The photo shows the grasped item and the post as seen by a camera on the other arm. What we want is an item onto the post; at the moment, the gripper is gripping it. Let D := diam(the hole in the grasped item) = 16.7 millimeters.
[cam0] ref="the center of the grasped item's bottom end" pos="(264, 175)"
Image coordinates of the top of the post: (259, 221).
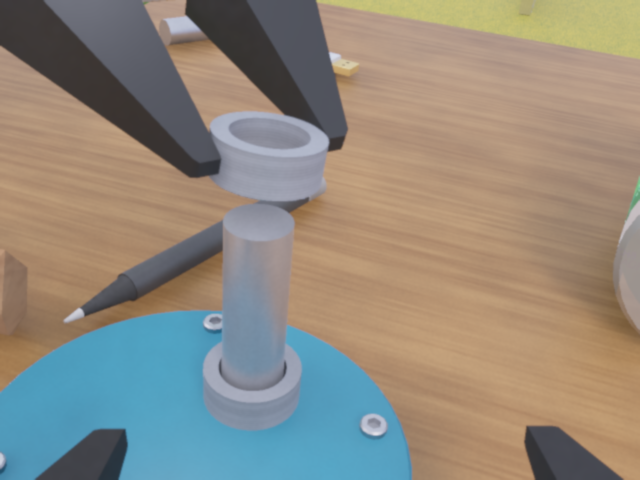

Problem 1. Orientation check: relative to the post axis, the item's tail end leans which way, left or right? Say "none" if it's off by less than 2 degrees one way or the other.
Right
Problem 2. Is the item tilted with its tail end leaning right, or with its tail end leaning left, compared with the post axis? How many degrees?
5 degrees right
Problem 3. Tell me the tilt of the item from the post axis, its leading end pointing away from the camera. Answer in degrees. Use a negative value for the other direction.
-4
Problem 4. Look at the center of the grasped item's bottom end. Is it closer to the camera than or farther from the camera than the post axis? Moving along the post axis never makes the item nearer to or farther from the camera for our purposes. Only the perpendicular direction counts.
Farther
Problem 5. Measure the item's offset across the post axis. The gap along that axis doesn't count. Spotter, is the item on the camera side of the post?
No
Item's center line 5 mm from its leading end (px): (267, 153)
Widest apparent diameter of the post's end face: 71 px
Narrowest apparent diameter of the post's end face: 37 px
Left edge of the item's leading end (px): (206, 168)
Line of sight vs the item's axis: 66 degrees
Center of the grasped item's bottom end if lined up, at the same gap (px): (260, 180)
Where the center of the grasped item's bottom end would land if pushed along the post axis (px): (262, 217)
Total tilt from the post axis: 6 degrees
